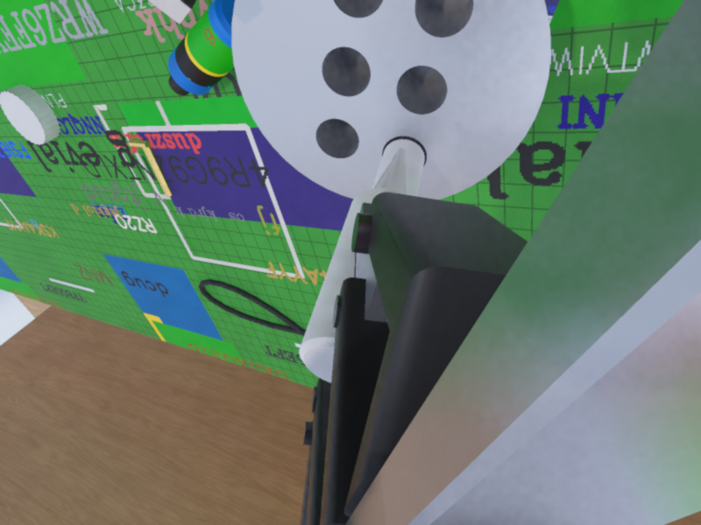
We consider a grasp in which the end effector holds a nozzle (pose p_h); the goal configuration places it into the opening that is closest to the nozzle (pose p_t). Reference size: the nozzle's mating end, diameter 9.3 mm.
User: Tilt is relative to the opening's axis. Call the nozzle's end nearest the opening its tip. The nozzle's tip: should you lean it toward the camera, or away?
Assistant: away
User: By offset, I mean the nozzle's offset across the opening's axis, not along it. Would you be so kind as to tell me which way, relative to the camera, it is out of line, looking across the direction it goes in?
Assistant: Toward the camera
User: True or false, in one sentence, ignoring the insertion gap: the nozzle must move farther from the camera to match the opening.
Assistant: True, it must move farther from the camera.
